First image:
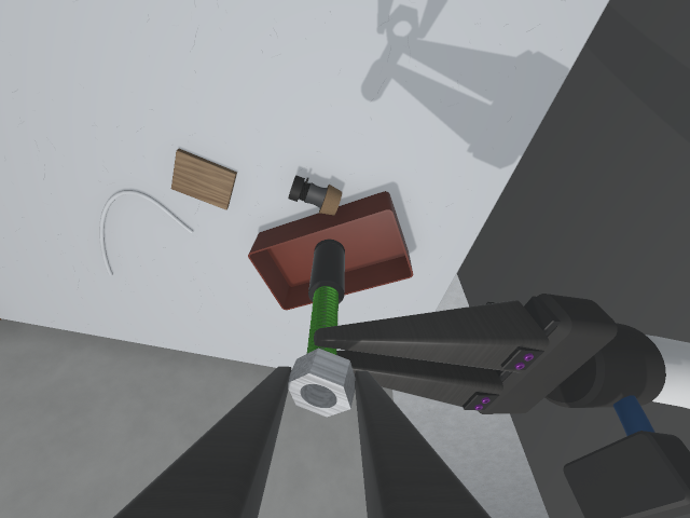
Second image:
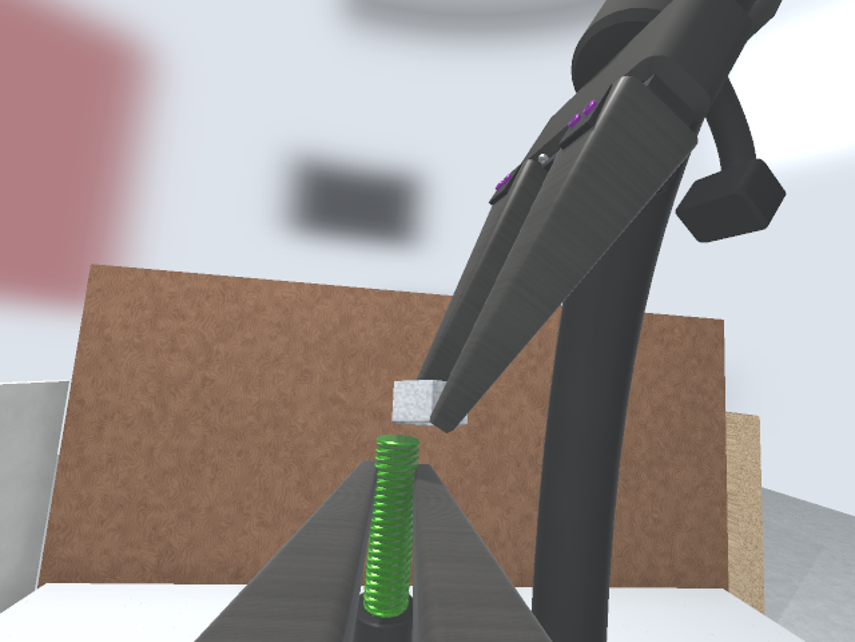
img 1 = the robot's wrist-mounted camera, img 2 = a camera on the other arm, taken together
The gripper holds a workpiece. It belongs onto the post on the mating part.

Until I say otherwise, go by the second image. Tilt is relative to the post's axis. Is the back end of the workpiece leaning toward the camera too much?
No
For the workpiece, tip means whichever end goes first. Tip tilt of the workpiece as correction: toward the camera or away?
As correction, the tip should be tilted 12° away from the camera.
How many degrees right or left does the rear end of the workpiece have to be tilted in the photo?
2° right.
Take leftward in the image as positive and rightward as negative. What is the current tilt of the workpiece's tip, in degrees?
-2°
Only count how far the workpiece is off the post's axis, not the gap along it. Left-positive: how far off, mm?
-10.2 mm
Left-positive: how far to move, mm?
10.2 mm
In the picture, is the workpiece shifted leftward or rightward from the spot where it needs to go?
It's shifted rightward.
